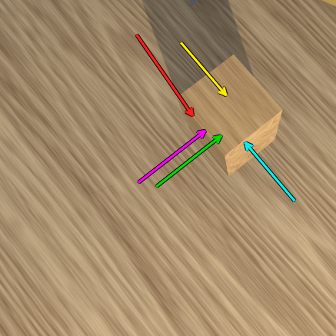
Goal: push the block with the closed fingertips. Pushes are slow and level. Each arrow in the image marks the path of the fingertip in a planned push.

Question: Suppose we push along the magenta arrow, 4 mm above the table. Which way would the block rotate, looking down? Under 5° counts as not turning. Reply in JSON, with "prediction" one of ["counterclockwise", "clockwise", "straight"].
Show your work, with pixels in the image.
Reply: The push goes from (139, 182) to (204, 131).
In the image, it goes mostly right.
The center of mass is at (230, 120). Projected to the push's height, it's at (232, 132).
The push's line passes above the center of mass.
Pushing right, above the center of mass, turns it clockwise.
Answer: {"prediction": "clockwise"}
